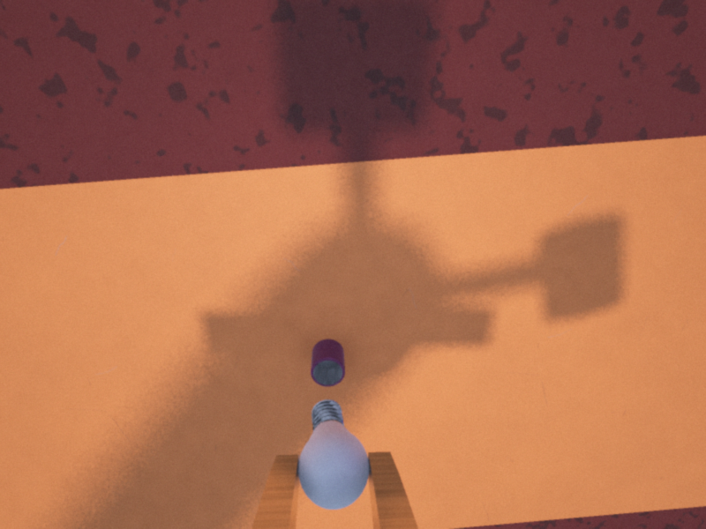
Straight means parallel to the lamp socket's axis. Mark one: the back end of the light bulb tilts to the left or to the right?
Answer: right
